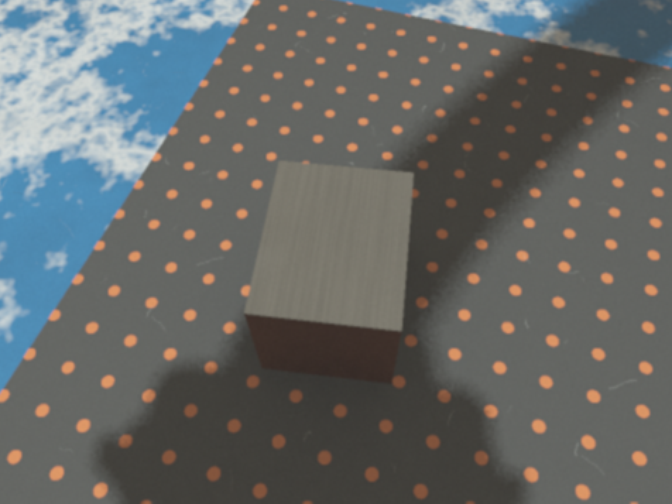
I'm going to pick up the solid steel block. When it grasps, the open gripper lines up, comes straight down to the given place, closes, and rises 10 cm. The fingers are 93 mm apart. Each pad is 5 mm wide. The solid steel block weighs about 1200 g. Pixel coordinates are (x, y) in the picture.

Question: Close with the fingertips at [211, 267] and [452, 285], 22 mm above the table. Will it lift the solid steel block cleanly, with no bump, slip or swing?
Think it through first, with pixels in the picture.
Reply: Way in: clear.
The fingers overlap it by 28 mm from their tips.
Width at the pads: 50 mm
Once gripped, the pads press on it head-on.
Weight: about 1200 g
Center of mass: [335, 273], 1 mm horizontally from the middle of where it's gripped
The pads can hold that.
Answer: Yes
